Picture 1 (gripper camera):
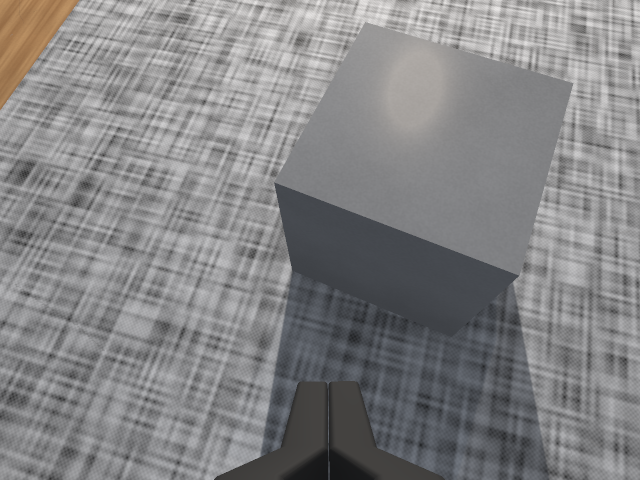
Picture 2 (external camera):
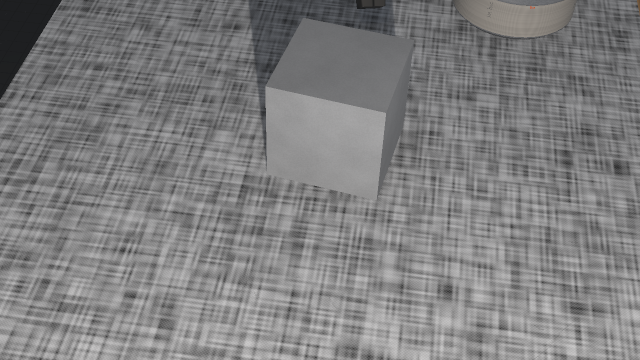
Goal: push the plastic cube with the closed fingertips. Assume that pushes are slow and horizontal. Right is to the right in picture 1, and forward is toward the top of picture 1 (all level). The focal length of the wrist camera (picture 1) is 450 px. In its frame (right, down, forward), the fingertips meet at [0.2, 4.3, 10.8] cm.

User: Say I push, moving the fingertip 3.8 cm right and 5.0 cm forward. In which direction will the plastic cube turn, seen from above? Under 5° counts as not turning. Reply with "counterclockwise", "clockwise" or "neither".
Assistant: counterclockwise

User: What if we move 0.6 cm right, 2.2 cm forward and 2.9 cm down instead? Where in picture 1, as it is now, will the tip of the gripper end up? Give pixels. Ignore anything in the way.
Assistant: [345, 350]

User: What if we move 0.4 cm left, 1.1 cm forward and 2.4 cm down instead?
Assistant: [314, 382]

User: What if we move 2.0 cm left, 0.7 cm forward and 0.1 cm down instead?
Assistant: [248, 389]

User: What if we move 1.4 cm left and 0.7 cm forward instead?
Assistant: [272, 386]

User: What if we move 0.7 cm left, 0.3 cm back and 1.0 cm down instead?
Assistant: [299, 431]

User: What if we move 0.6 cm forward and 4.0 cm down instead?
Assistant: [328, 405]

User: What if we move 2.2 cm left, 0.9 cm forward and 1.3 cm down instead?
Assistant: [246, 386]
